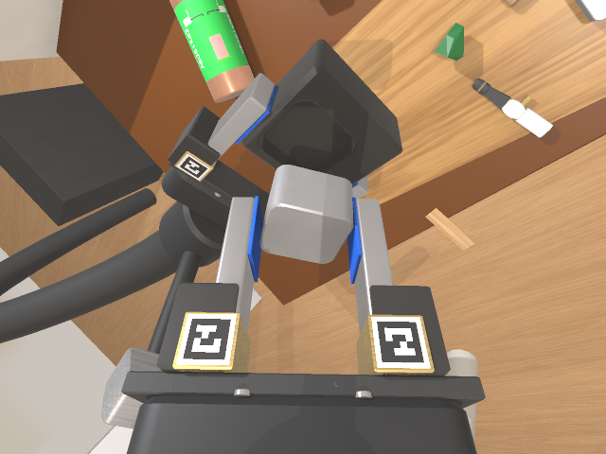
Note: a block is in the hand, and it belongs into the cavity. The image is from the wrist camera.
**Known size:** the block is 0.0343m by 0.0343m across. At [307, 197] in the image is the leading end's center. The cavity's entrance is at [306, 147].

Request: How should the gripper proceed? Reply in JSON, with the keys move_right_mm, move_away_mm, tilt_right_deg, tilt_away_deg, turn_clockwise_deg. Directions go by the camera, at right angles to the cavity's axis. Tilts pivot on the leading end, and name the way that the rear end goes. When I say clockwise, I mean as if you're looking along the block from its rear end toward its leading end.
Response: {"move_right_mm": -3.2, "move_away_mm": -5.6, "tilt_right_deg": -1, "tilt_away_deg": -1, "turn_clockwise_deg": 28}
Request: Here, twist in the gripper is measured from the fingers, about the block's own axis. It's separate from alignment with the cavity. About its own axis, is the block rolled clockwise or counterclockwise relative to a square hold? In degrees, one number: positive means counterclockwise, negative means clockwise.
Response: -14
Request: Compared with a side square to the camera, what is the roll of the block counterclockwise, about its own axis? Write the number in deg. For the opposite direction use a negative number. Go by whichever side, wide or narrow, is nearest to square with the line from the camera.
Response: -11
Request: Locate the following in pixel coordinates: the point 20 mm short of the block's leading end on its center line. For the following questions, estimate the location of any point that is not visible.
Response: [304, 231]
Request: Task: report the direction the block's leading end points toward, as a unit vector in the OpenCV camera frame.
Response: [0.07, -0.78, 0.63]
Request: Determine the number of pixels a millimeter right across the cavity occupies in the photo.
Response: 2.0
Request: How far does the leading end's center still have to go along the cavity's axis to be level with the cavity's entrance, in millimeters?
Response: 29 mm
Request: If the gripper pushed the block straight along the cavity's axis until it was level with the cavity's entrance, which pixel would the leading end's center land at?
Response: [311, 156]
